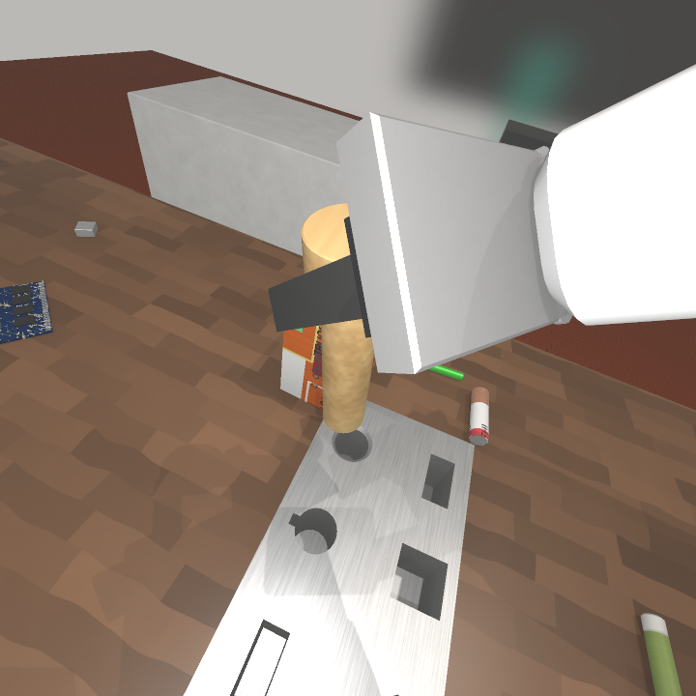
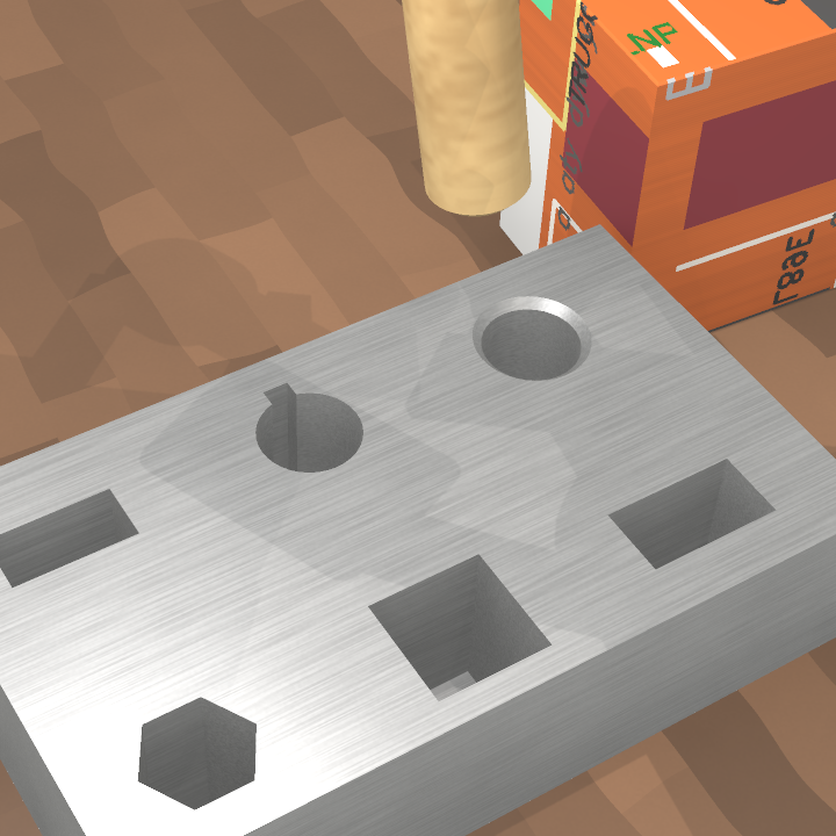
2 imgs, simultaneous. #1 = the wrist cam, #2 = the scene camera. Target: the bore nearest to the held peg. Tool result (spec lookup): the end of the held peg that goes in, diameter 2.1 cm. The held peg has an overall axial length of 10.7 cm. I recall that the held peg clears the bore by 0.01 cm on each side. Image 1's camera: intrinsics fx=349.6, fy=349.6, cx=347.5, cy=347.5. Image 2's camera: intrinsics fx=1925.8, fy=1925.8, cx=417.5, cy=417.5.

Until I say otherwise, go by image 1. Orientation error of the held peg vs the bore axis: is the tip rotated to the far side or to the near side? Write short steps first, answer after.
Tip at (343, 416)
50 mm back along its center line: (347, 356)
If it were straight, that would be at (363, 352)
The difference has a component of 8.1 px to the near side
At about 1.78 px/mm, that's 8.1 / 1.78 = 4.6 mm
Its back end leans asin(4.6 / 50) = 5° that way, so its tip points to the far side
=> Far side
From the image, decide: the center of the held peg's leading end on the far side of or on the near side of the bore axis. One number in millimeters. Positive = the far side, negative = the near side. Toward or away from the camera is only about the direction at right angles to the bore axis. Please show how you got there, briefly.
Image 1: tip at (343, 416), bore at (352, 442)
Image 2: tip at (478, 188), bore at (532, 337)
Let g be the gap along the axis, d the offset away from image 1's camera, and s the offset to the right in image 1
s ≈ -9.5 mm
In image 1 it looks 10.4 mm out along the axis: 0.5 g + 0.87 d + 0.04 s = 10.4
In image 2 it looks 28.0 mm out along the axis: 0.71 g + 0.47 d - 0.52 s = 28.0
Solving: g = 39.2 mm, d = -10.1 mm
=> -10.1
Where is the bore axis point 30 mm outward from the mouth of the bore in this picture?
(362, 416)
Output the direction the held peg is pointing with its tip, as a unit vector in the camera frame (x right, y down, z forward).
[-0.05, 0.64, 0.77]
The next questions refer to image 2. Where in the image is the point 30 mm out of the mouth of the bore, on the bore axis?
(543, 231)
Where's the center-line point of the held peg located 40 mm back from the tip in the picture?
(461, 17)
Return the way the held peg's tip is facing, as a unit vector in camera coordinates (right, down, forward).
[0.10, 0.70, 0.71]
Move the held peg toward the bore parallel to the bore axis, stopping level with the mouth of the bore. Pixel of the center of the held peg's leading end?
(467, 329)
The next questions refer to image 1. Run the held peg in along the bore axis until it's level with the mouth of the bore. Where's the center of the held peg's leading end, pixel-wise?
(332, 450)
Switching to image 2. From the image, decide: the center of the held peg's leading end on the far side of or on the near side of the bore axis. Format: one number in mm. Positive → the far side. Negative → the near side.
0.6
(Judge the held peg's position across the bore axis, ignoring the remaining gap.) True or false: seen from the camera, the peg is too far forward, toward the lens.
False
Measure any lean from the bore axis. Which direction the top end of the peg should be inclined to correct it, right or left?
It should be inclined to the right.
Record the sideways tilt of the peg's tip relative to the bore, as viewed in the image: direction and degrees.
Right, 8°
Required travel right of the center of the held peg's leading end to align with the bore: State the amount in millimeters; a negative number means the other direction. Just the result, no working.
13.7
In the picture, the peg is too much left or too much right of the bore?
Too much left
